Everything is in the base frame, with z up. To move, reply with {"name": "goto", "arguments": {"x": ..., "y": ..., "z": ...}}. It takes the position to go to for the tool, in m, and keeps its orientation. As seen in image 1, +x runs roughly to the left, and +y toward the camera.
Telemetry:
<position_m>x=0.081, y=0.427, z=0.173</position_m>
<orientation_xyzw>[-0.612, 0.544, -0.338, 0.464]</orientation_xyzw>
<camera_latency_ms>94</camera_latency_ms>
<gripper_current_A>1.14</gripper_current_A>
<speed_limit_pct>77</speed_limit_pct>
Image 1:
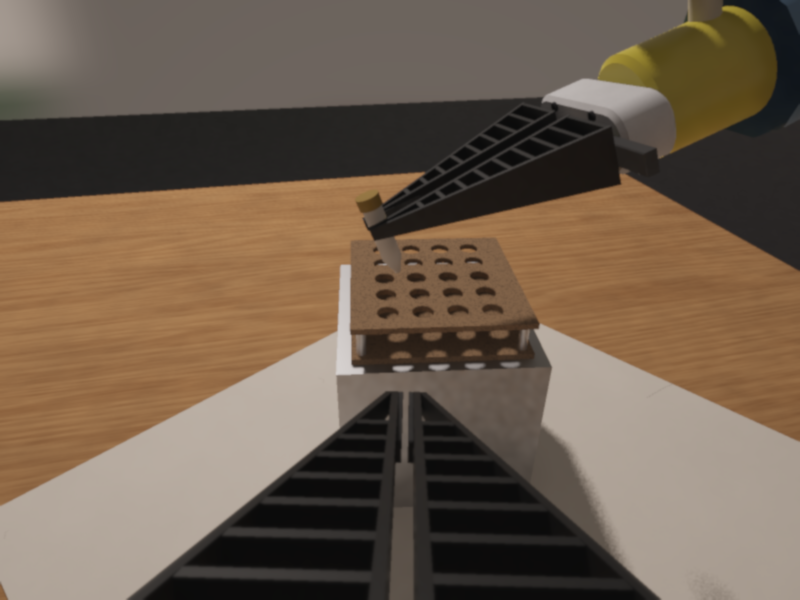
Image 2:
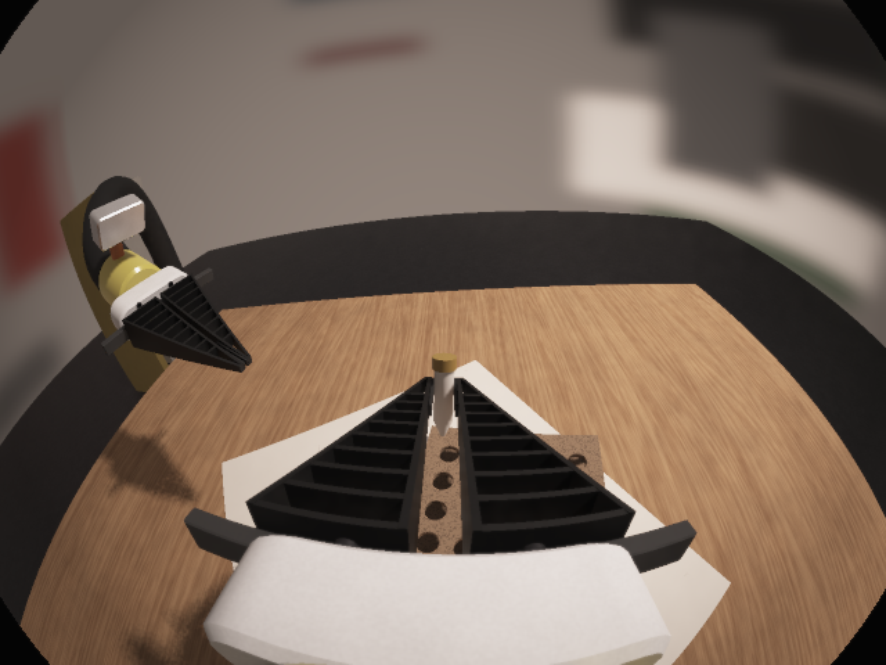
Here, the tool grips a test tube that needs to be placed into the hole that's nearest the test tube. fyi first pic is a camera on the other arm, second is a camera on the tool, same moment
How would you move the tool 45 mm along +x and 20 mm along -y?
{"name": "goto", "arguments": {"x": 0.126, "y": 0.407, "z": 0.173}}
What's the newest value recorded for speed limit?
77%
